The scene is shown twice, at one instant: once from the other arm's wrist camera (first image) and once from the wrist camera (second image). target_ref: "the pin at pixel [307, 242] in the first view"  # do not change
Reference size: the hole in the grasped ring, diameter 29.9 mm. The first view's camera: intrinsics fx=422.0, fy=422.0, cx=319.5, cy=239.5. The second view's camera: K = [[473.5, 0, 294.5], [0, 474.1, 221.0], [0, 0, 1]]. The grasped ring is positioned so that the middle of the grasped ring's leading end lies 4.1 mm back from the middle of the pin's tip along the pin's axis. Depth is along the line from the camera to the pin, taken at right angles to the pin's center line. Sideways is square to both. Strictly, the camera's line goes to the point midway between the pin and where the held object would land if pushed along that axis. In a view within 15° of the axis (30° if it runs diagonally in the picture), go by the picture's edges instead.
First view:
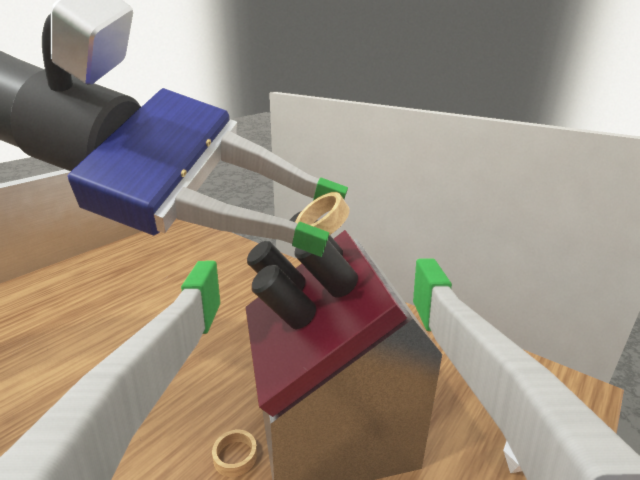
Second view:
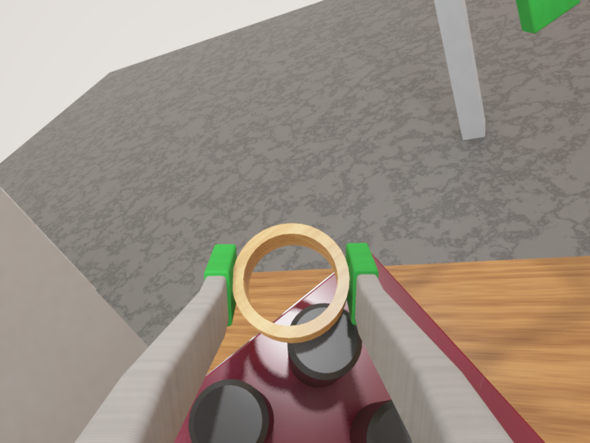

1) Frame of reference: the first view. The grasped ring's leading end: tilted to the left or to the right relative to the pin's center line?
left

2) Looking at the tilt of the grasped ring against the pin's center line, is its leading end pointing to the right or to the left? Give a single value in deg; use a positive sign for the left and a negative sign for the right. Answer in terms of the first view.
3

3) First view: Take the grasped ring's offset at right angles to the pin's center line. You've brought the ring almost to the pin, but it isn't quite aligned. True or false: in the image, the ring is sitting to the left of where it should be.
False
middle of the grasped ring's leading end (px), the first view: (326, 222)
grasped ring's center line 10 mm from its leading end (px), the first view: (318, 212)
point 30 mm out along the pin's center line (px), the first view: (280, 213)
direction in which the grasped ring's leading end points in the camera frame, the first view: [0.55, 0.71, 0.44]
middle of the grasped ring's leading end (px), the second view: (292, 287)
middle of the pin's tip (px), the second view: (324, 339)
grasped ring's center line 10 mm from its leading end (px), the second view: (290, 279)
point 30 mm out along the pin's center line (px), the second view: (331, 323)
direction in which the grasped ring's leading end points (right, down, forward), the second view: [0.06, 0.38, 0.92]
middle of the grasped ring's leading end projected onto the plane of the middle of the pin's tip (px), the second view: (292, 290)
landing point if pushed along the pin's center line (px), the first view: (330, 226)

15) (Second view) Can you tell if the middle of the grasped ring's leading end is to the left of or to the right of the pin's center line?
left

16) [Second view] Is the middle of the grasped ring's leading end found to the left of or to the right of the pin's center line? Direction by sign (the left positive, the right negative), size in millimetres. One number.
11
